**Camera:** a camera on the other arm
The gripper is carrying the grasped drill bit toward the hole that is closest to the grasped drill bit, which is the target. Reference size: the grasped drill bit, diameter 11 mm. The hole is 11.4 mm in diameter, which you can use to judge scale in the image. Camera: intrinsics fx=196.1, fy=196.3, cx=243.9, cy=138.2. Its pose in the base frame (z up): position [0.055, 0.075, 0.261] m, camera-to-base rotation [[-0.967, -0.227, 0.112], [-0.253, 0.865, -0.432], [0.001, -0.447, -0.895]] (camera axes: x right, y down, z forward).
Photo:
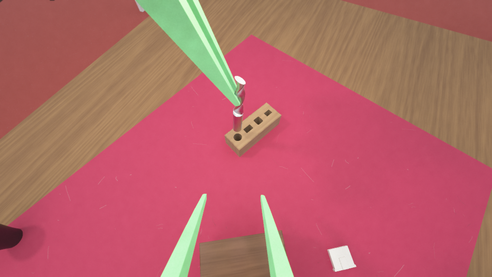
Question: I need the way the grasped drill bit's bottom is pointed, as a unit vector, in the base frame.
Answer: [0.08, -0.09, -0.99]

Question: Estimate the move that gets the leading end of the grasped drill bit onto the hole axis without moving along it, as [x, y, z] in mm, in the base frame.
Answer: [-1.0, 3.1, 0.0]

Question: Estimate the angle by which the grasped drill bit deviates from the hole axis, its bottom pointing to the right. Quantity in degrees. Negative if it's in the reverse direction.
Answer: -3

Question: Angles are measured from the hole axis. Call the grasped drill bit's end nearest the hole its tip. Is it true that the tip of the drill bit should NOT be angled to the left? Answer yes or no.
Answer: yes

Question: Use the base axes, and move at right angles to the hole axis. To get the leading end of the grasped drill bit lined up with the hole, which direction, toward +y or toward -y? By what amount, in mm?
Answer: 3.1 mm +y

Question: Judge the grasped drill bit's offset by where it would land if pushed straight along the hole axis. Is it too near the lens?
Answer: No

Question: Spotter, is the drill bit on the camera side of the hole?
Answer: No

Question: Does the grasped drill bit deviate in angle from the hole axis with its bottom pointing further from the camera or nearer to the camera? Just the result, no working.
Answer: further

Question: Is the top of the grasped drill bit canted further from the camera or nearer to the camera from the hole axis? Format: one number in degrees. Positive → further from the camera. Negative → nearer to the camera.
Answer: -6

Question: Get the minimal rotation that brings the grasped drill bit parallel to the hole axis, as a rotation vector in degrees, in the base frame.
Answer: [5, 5, 0]

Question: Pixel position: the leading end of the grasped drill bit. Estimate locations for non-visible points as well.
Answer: (237, 128)

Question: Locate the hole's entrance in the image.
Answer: (237, 137)

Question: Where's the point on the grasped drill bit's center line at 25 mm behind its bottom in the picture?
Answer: (237, 119)

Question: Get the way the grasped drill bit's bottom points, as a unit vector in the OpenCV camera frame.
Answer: [-0.06, 0.35, 0.93]

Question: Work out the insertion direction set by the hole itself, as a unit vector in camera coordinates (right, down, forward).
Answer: [0.00, 0.45, 0.89]

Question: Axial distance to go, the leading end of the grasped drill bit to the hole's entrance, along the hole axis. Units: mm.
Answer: Can't tell exactly from this far: roughly 8 to 35 mm. A closer look would help.

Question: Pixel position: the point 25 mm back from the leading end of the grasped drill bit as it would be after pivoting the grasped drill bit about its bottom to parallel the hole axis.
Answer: (236, 117)

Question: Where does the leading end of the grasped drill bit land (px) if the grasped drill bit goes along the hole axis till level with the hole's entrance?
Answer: (237, 135)
